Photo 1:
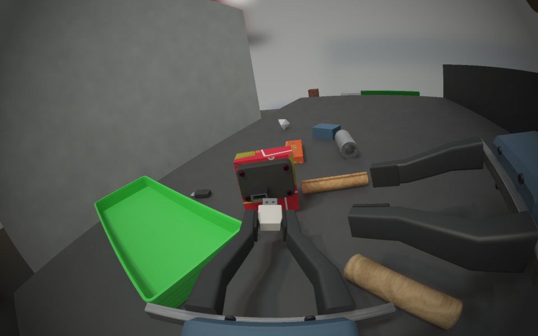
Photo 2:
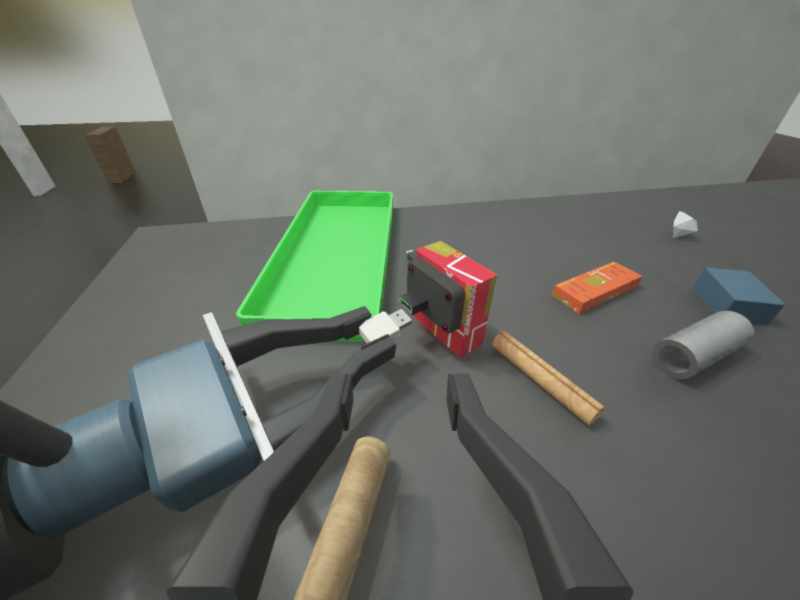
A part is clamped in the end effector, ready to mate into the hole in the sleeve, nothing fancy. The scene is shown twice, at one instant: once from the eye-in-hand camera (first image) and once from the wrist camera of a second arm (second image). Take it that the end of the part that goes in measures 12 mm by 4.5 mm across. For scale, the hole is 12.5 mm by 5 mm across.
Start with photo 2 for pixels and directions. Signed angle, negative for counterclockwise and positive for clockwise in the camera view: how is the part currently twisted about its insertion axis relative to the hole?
9°
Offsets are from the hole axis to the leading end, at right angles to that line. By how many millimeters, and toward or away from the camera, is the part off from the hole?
6.6 mm toward the camera.
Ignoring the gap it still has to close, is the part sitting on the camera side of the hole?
Yes
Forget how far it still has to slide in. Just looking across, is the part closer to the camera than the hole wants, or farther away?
closer
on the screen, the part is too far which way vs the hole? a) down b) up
a
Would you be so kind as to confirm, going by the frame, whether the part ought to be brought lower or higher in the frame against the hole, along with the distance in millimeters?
Higher, 6.8 mm
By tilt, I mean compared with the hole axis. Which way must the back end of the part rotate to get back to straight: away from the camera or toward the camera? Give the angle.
Toward the camera, 4°
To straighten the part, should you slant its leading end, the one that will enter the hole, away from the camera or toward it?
away
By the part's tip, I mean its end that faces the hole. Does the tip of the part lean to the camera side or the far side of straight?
It leans to the camera side, by 4°.
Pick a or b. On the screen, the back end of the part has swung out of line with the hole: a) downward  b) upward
a
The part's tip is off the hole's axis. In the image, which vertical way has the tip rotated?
Up
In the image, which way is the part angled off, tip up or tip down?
Tip up
